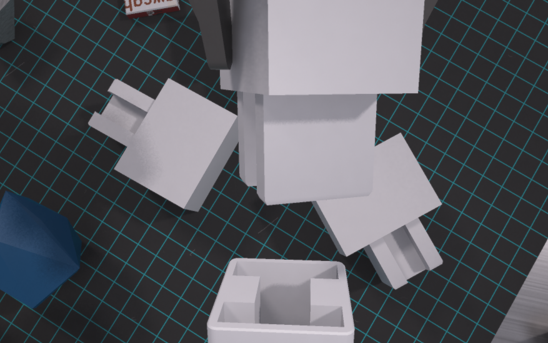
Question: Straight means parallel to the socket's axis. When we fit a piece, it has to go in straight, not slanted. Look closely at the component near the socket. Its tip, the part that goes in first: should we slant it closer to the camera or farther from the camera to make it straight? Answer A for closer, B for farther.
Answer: B

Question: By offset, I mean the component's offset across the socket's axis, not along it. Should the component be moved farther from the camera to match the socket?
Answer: No

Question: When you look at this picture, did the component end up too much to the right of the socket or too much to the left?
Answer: right

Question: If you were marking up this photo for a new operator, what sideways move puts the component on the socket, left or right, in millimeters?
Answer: Left, 3.9 mm
